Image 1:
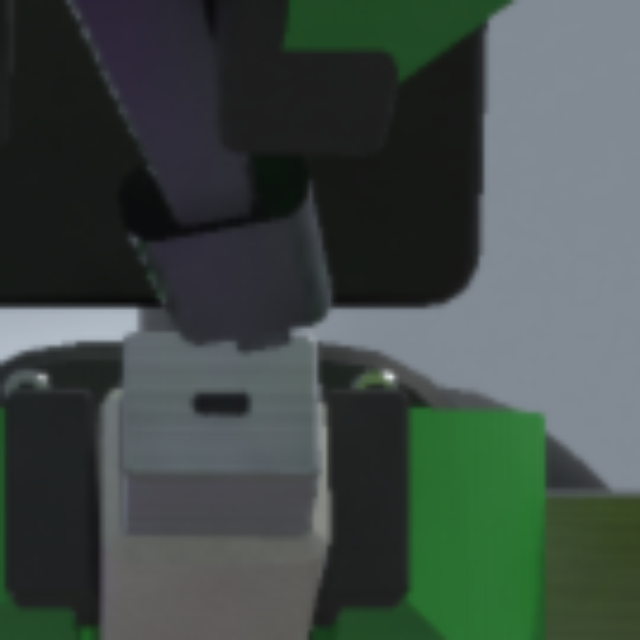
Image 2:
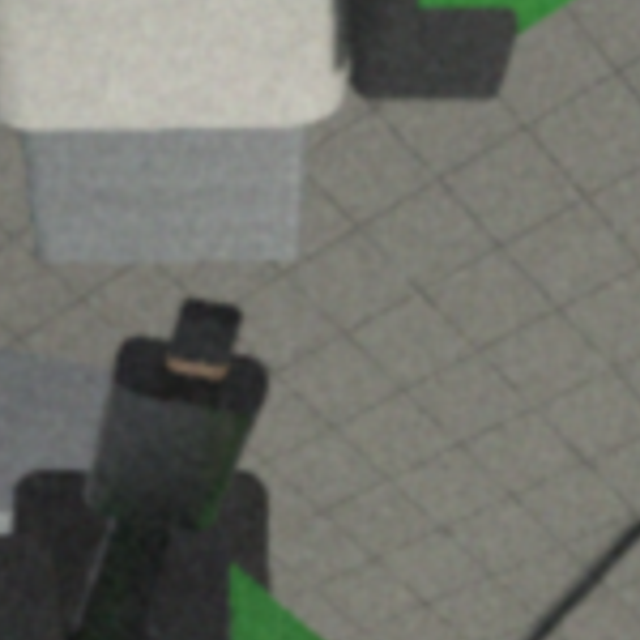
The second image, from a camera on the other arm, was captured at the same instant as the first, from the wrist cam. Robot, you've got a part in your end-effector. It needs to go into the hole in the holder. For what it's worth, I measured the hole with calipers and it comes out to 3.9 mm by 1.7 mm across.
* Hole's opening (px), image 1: (221, 403)
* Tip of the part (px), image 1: (263, 338)
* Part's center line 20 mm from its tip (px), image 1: (229, 238)
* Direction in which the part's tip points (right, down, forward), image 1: [0.11, 0.04, 0.99]
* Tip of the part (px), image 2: (212, 312)
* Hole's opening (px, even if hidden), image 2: (169, 188)
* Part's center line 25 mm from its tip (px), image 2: (155, 484)
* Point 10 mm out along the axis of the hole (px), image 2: (174, 325)
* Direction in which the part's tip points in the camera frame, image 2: [0.15, -0.30, -0.94]
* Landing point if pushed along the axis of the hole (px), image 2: (210, 171)
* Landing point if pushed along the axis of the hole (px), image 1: (253, 419)

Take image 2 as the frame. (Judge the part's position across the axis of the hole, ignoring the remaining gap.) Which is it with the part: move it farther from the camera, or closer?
Move it closer to the camera, 1.2 mm.

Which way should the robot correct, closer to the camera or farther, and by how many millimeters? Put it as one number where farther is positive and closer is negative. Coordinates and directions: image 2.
-1.2 mm

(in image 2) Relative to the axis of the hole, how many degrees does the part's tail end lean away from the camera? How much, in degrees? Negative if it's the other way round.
16

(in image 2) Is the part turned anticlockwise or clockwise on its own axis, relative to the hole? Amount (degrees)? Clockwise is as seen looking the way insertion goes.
7° anticlockwise

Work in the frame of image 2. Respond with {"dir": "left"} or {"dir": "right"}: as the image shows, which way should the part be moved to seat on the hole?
{"dir": "left"}

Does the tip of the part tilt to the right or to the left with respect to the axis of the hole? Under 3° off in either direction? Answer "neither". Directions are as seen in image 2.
Right

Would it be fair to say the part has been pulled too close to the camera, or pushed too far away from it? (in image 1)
pulled

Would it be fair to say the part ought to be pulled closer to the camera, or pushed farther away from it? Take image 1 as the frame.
pushed

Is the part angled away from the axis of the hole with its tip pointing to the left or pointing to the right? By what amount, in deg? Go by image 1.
7° right

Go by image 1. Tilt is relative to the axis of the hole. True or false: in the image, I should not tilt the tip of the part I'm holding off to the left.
False
